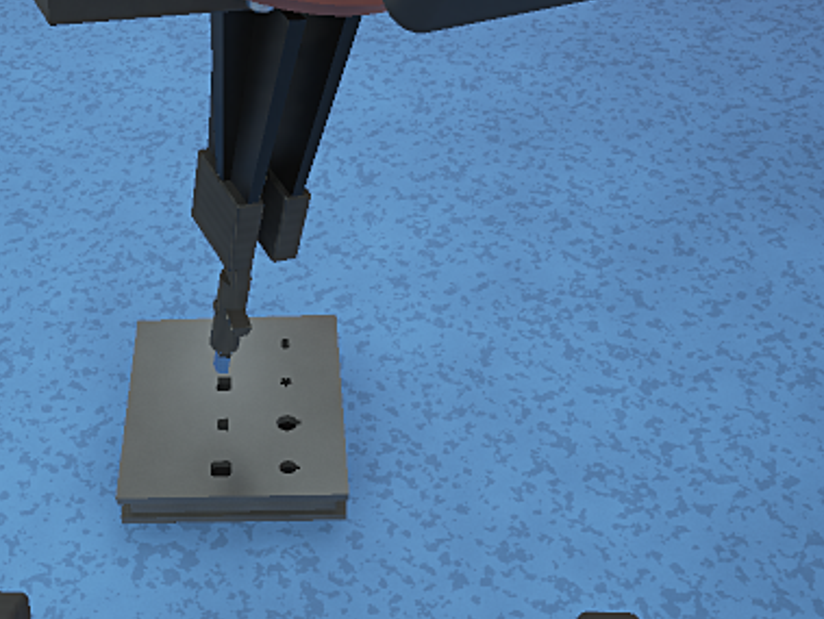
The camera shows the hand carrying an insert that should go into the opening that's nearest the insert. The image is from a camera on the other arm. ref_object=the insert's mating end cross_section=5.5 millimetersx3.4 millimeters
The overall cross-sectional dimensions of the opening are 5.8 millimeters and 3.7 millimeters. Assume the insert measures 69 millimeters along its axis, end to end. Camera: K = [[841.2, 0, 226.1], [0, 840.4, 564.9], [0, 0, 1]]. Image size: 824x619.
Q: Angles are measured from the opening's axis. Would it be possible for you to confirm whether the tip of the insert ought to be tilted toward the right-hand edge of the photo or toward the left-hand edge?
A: It ought to be tilted toward the right-hand edge.
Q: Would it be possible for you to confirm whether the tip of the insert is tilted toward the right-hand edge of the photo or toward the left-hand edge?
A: It is tilted toward the left-hand edge.
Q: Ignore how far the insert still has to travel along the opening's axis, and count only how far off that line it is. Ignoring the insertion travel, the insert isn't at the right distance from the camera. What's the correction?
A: Bring it closer to the camera.
